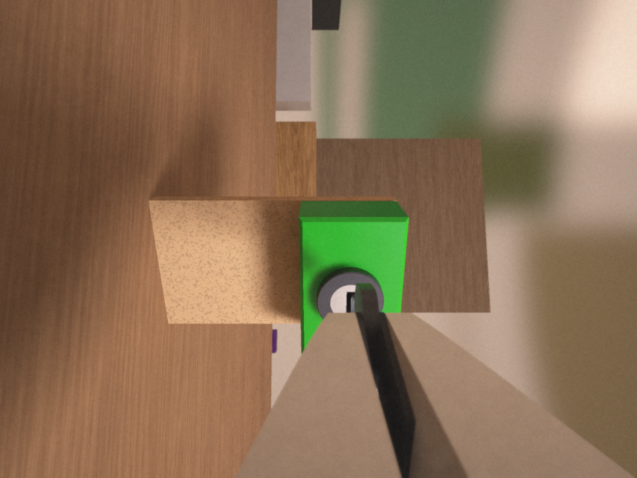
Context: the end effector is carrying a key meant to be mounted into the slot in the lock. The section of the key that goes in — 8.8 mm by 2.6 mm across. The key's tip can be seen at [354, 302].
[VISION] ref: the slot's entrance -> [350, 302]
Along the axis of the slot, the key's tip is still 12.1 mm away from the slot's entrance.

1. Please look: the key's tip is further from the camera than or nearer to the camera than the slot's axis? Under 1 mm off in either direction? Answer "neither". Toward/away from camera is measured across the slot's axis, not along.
nearer

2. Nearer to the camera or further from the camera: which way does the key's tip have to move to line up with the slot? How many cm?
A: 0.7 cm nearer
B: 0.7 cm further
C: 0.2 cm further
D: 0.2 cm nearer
B

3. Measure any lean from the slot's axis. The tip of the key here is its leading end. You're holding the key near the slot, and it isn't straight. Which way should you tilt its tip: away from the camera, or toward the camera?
toward

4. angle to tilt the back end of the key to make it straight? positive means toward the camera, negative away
-16°
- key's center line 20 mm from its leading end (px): [360, 319]
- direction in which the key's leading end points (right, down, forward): [0.01, -0.07, 1.00]
